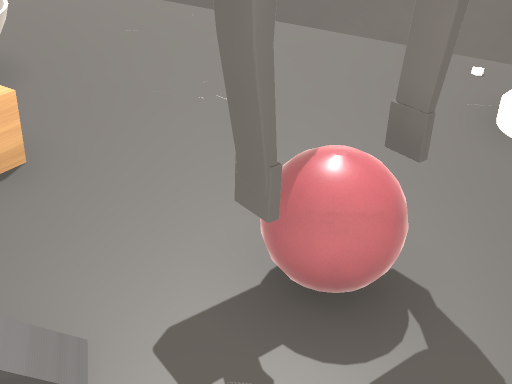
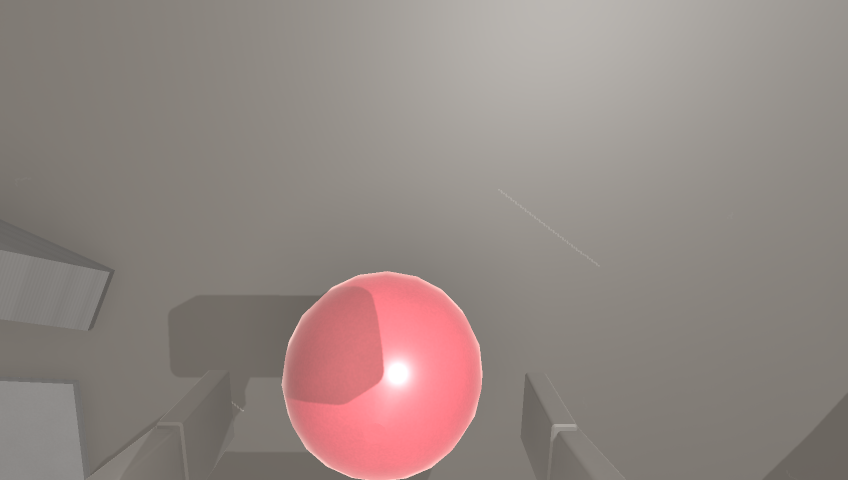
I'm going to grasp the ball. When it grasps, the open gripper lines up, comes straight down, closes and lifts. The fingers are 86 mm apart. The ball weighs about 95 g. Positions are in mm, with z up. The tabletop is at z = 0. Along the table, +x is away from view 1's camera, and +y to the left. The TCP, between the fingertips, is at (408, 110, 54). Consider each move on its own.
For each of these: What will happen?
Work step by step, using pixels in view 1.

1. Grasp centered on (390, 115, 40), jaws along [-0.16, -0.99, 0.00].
Open fingertips: (230, 215) and (430, 238)
Their height above the table: 40 mm
Way in: clear.
The fingers overlap it by 25 mm from their tips.
Width at the pads: 62 mm
Once gripped, the pads press on it about 20° from head-on.
Weight: about 95 g
Center of mass: (333, 218), 19 mm horizontally from the middle of where it's gripped
The pads can hold that.
Answer: It's held firmly, and lifts cleanly.

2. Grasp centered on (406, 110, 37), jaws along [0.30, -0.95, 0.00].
Open fingertips: (242, 226) and (416, 202)
Their height above the table: 37 mm
Way in: clear.
The fingers overlap it by 30 mm from their tips.
Width at the pads: 66 mm
Once gripped, the pads press on it about 10° from head-on.
Weight: about 95 g
Center of mass: (333, 218), 2 mm horizontally from the middle of where it's gripped
The pads can hold that.
Answer: It's held firmly, and lifts cleanly.
